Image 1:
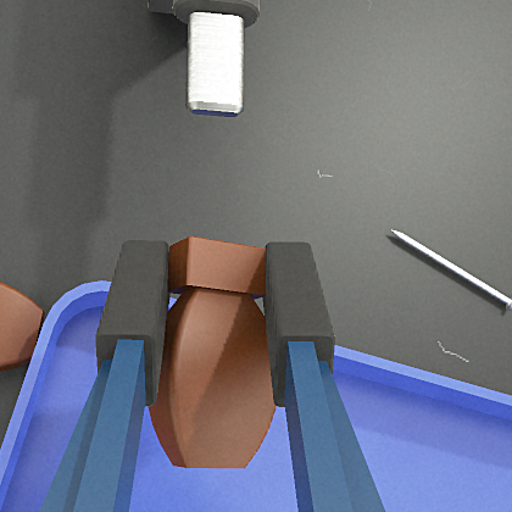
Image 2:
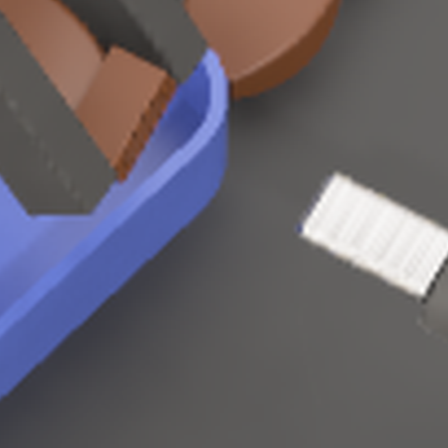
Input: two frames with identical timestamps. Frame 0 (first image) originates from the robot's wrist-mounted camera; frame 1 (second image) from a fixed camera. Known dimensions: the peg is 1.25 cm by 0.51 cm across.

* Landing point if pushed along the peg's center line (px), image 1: (220, 115)
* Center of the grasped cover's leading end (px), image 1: (218, 247)
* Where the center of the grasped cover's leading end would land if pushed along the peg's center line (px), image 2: (308, 212)

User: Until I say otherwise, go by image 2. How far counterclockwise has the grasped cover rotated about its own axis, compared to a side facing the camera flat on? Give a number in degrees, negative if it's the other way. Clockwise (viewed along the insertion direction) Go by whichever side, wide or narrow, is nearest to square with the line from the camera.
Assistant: +6
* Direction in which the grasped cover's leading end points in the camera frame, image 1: [0.04, -0.96, 0.27]
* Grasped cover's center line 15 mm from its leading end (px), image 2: (63, 85)
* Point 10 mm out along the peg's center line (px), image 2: (256, 174)
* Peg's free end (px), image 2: (312, 203)

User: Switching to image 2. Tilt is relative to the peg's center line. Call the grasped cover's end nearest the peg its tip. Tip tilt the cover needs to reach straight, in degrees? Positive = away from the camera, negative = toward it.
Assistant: +2°
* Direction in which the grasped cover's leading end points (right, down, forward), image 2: [0.85, 0.47, -0.25]
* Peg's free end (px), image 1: (214, 113)
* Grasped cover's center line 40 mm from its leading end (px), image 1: (209, 454)
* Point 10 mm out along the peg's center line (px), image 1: (213, 157)
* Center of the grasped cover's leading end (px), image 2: (145, 129)

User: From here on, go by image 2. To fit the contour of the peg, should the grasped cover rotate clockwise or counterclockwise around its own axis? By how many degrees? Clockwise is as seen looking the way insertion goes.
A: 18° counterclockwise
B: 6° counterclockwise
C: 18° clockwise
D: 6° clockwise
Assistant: A

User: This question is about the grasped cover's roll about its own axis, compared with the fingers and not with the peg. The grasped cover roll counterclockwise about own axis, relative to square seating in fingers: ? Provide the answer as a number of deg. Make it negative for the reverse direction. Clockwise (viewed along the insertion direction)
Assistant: -27
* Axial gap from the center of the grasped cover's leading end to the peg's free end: 29 mm

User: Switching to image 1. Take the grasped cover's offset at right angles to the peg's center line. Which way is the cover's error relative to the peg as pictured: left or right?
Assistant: Right

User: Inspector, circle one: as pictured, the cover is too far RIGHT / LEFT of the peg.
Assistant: Right

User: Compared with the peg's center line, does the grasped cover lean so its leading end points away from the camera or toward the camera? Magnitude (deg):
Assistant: Toward, 1°

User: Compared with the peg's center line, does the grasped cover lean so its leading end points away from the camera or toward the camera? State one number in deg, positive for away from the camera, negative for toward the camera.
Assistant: -1
